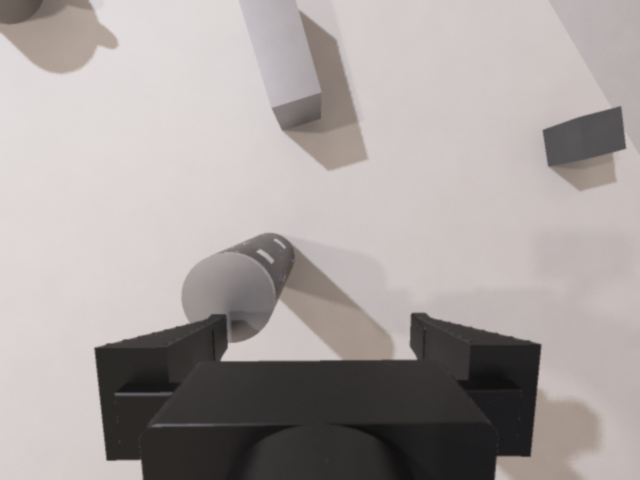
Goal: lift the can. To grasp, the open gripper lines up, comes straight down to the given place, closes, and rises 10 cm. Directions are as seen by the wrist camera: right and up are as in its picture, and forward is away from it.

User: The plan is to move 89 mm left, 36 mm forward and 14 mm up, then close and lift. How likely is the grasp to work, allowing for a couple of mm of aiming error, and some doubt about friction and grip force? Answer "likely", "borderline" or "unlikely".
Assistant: unlikely

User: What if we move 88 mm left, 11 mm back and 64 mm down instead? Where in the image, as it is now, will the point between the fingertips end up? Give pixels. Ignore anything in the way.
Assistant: (142, 466)

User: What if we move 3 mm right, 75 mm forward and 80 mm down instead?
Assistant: (323, 396)

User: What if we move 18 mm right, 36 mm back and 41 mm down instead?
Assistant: (363, 461)

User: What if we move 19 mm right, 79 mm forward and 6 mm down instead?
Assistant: (342, 306)

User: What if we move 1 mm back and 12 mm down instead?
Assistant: (318, 353)

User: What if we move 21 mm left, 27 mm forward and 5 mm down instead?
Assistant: (286, 324)

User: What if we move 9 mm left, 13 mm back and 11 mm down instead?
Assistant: (300, 361)

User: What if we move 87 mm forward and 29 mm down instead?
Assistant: (319, 330)
